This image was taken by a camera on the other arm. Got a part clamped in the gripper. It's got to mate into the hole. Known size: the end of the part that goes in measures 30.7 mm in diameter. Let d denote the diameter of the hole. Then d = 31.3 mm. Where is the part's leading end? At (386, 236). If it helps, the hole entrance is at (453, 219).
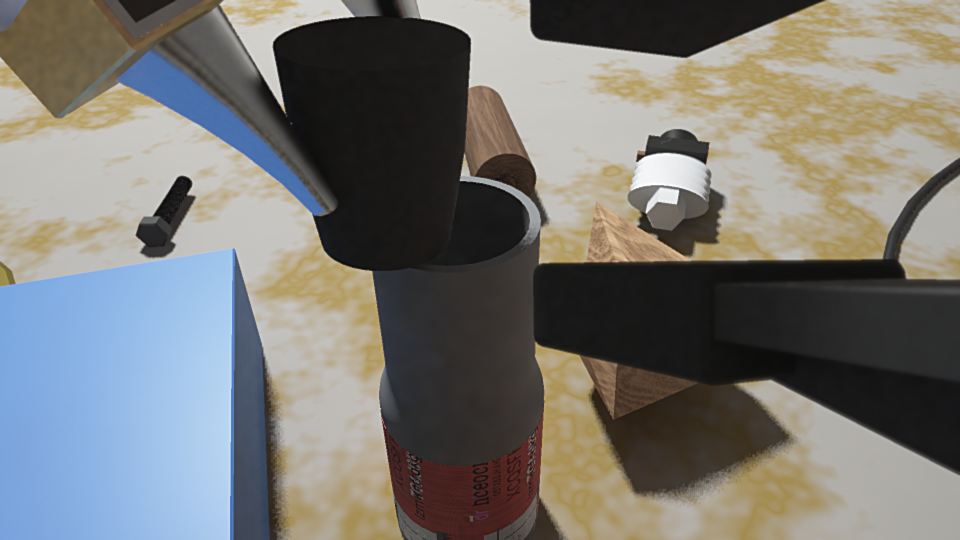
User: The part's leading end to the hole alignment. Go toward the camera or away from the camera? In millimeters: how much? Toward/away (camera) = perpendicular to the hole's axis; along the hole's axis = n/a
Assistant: Away, 5.7 mm
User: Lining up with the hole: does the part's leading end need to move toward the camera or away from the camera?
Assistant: Away
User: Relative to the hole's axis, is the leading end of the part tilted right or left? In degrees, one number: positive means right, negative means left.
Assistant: -2
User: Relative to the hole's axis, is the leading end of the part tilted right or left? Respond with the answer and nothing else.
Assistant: Left
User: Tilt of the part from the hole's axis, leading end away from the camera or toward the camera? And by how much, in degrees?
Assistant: Toward, 4 degrees
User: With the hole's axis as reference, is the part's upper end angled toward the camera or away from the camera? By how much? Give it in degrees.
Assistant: Away, 4 degrees
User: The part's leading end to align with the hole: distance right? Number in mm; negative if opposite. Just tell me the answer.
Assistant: 13.6
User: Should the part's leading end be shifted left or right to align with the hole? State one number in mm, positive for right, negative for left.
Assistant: 13.6
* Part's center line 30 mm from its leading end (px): (376, 85)
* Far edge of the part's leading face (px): (386, 205)
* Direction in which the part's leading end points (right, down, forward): [-0.02, 0.83, 0.55]
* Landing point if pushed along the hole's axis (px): (387, 240)
